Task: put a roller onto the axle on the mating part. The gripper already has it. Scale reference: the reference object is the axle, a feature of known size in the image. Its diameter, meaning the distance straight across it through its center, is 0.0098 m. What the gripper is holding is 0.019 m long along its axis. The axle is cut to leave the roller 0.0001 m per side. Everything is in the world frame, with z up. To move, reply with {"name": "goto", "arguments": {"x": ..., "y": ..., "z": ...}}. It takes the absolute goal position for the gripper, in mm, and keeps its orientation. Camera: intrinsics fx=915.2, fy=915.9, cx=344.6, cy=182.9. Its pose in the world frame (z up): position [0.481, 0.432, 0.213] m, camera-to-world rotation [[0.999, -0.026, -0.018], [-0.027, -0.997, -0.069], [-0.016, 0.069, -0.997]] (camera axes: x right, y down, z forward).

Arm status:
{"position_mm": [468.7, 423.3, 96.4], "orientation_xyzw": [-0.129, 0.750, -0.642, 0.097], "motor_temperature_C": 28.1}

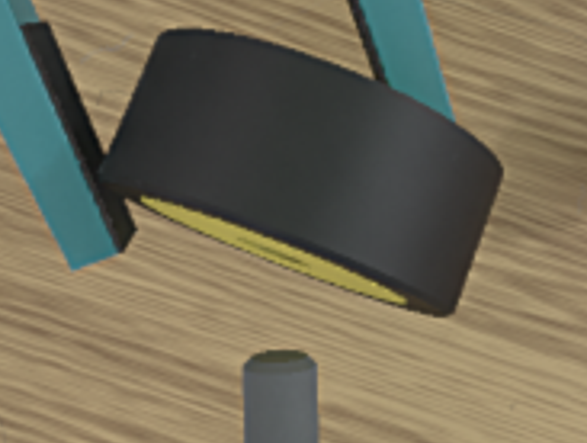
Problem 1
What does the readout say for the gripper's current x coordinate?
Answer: 468.7 mm
